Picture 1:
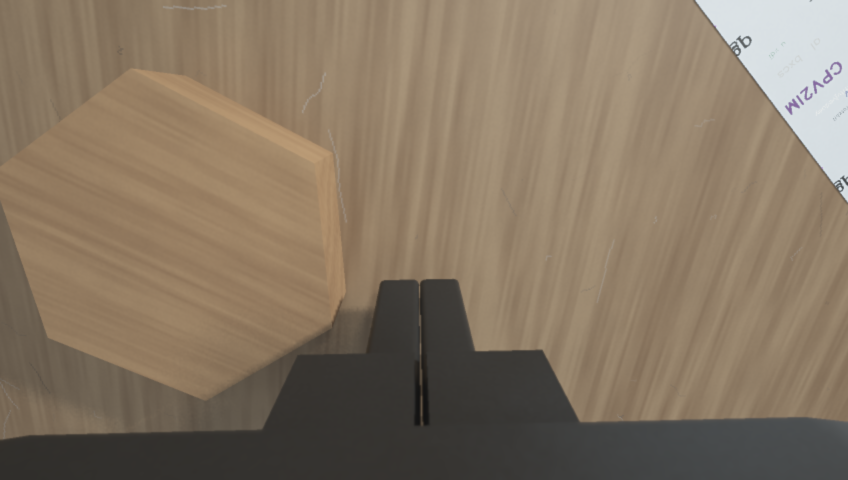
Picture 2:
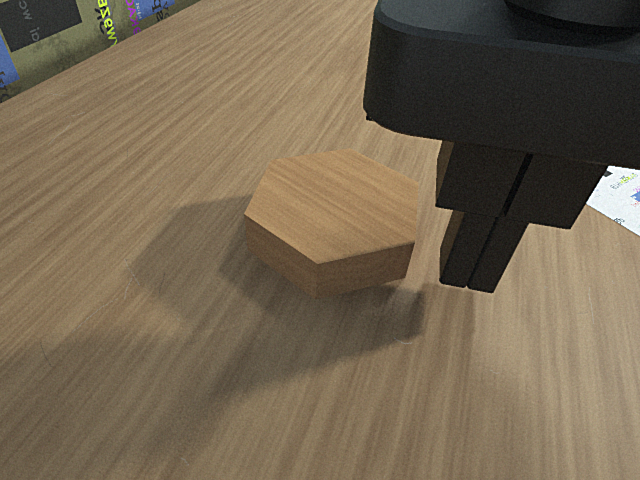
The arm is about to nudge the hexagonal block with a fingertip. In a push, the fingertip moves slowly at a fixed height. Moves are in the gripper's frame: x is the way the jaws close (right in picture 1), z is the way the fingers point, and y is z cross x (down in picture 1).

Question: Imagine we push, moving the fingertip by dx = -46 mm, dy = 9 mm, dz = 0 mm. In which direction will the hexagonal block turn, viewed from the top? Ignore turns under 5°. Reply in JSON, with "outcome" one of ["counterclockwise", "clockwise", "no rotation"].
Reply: {"outcome": "clockwise"}
